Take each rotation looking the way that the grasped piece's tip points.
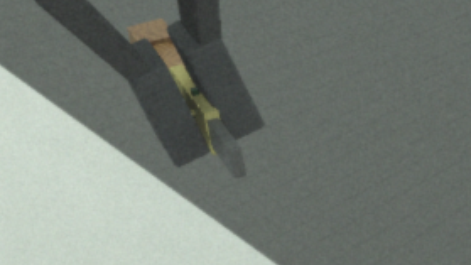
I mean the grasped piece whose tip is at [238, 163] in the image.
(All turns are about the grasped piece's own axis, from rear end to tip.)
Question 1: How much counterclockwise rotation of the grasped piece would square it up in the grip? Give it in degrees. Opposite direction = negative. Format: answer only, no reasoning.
-14
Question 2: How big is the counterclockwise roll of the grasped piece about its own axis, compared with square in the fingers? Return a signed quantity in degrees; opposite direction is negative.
14
